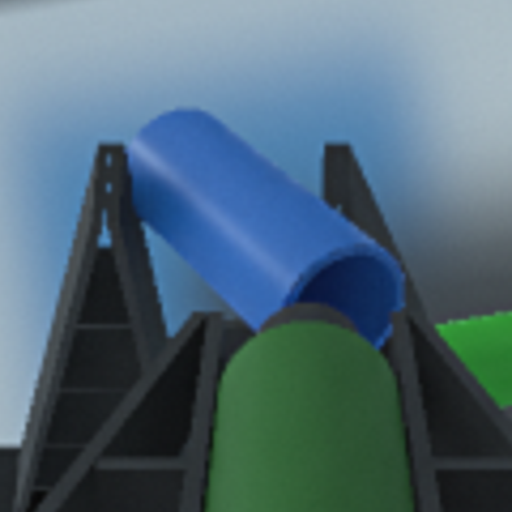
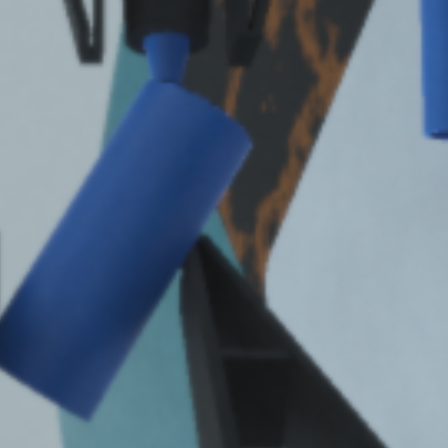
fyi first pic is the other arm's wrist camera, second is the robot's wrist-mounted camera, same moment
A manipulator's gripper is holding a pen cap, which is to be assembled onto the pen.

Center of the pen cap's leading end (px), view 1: x=343, y=312
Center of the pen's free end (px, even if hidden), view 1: x=307, y=325
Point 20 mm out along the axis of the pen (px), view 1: x=306, y=250
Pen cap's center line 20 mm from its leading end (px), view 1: x=256, y=235
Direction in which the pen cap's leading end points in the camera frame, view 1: [0.51, 0.41, -0.76]
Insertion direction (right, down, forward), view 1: [0.00, 0.38, -0.93]
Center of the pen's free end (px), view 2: x=167, y=85
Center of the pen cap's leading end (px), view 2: x=198, y=113
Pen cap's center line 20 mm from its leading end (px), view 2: x=121, y=241
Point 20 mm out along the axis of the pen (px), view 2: x=168, y=228
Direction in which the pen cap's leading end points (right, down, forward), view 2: [0.52, -0.84, 0.18]
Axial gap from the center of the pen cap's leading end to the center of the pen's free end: 4 mm
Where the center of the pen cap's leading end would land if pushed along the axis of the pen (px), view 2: x=197, y=83
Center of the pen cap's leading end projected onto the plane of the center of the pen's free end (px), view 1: x=344, y=330

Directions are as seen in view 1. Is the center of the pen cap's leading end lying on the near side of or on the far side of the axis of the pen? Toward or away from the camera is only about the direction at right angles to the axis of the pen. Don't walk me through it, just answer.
Far side

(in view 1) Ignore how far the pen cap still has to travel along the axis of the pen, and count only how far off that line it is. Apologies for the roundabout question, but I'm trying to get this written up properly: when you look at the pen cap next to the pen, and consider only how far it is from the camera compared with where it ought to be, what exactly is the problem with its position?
It's too far from the camera

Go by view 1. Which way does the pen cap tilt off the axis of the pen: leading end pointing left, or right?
Right

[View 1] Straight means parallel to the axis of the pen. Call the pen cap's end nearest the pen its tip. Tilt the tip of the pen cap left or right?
Left

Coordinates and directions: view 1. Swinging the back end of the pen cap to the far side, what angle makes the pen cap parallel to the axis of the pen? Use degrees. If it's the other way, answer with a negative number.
8

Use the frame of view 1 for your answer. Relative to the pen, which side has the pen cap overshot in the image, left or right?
Right

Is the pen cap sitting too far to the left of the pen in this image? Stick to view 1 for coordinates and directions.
No

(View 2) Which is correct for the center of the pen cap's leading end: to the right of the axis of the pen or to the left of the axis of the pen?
Right

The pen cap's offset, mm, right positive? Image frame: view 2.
4 mm

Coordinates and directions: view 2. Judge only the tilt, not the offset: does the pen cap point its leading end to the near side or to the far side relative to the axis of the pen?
Near side

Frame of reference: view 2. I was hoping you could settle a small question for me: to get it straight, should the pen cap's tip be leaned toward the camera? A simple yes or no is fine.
No
